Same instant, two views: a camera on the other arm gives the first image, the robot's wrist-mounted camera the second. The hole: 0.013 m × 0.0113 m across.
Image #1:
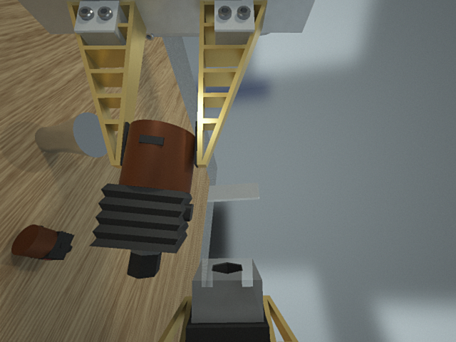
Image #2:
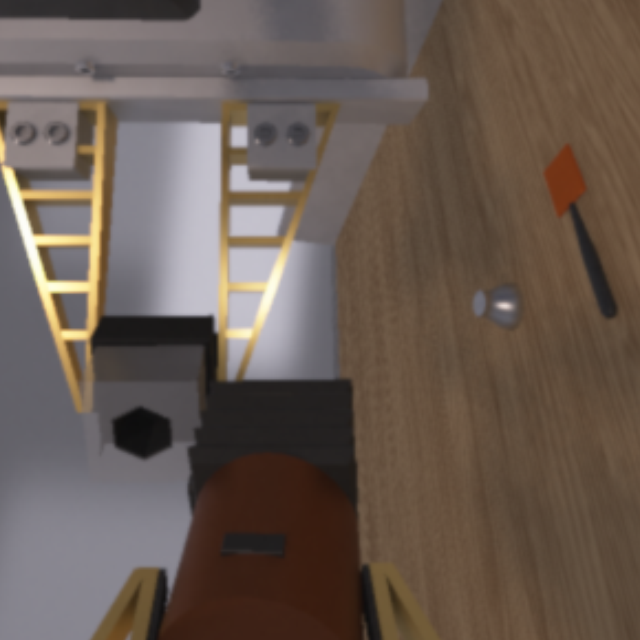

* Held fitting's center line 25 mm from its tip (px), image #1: (154, 204)
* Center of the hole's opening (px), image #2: (142, 433)
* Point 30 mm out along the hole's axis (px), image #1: (226, 192)
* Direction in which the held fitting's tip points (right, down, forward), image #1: [-0.11, 0.98, -0.15]
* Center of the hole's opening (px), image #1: (227, 267)

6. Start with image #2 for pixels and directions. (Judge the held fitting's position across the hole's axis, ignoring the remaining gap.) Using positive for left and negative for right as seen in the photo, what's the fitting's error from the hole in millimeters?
-29 mm

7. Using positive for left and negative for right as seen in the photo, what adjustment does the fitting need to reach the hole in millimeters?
+29 mm
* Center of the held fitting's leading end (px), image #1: (143, 273)

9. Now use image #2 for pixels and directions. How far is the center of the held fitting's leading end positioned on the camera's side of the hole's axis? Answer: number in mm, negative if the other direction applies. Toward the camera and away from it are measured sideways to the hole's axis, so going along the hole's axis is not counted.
11

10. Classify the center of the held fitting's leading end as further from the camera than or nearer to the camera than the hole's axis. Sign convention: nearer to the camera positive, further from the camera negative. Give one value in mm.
11
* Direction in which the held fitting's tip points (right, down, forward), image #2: [0.08, -0.32, 0.94]
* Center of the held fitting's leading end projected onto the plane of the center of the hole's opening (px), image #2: (290, 403)
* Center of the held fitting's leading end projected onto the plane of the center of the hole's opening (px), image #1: (143, 275)
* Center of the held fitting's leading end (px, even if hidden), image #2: (290, 405)
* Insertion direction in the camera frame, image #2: [-0.03, -0.33, 0.94]

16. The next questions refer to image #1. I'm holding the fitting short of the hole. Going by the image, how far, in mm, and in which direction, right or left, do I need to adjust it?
31 mm, right

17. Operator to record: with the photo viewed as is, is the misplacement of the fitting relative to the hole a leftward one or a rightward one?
Leftward
